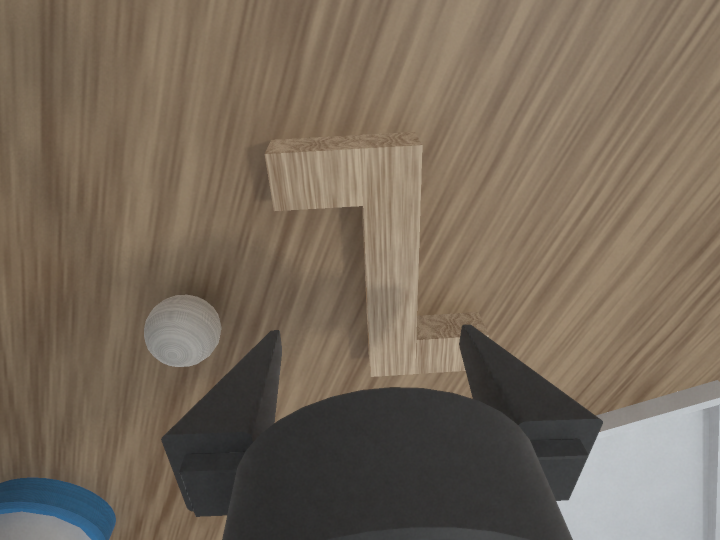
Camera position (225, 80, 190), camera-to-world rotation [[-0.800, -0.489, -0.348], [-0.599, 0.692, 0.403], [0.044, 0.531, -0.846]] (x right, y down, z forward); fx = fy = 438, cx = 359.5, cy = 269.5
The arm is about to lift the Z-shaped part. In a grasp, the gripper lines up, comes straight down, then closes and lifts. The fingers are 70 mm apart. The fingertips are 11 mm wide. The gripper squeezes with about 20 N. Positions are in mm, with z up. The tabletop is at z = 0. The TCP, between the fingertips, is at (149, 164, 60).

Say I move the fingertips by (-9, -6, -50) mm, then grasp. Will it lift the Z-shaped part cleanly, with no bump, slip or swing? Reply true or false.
true

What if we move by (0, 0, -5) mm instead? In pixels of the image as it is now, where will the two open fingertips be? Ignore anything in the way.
(282, 331) and (457, 326)

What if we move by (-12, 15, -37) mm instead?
(295, 319) and (439, 315)
